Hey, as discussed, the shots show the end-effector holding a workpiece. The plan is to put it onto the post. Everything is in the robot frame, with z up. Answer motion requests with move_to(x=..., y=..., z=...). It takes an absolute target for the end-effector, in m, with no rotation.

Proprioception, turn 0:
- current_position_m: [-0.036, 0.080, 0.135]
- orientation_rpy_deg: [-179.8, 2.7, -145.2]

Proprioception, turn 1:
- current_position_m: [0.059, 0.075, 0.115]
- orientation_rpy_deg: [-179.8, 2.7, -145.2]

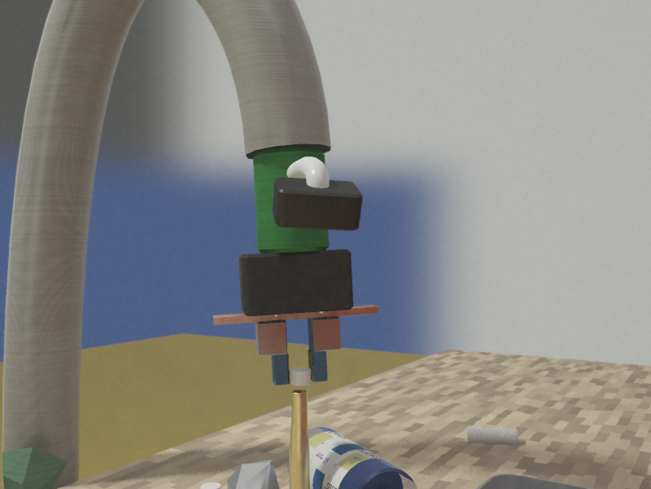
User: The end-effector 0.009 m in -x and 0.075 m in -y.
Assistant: move_to(x=0.050, y=0.000, z=0.115)
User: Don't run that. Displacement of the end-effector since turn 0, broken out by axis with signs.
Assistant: [0.095, -0.005, -0.020]
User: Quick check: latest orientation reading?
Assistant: [-179.8, 2.7, -145.2]
